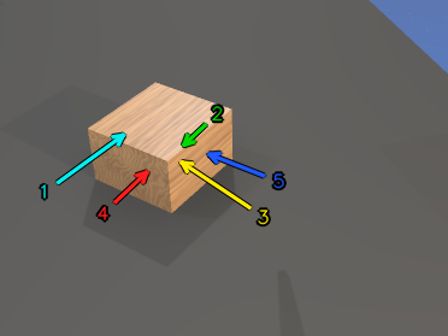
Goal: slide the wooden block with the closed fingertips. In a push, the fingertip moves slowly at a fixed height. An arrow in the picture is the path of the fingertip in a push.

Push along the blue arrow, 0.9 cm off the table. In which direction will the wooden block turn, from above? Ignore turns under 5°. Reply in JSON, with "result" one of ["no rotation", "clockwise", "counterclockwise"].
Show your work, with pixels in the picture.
The push goes from (263, 175) to (209, 154).
In the picture, it goes mostly left.
The center of mass is at (163, 144). Projected to the push's height, it's at (164, 157).
The push's line passes above the center of mass.
Pushing left, above the center of mass, turns it counterclockwise.
Answer: {"result": "counterclockwise"}
